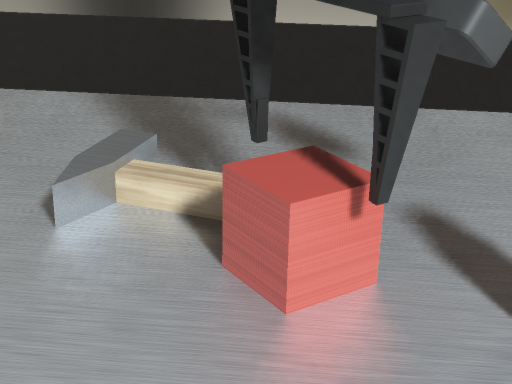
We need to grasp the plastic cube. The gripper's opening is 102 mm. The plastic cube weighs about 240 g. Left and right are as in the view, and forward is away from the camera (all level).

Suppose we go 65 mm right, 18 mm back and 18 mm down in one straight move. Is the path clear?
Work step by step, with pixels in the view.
Path of the gripper's tip: (313, 168) to (432, 214)
Height above the table: 65 mm to 46 mm
After 27 mm, a finger hits the plastic cube at (308, 146).
Answer: No.
